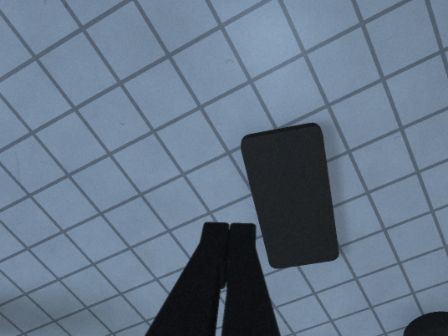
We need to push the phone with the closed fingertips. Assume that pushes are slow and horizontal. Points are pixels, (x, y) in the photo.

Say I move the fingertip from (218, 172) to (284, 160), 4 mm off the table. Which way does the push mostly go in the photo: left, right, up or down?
right

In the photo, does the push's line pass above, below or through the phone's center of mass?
Above it

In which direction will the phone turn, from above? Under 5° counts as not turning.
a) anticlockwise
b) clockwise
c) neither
b
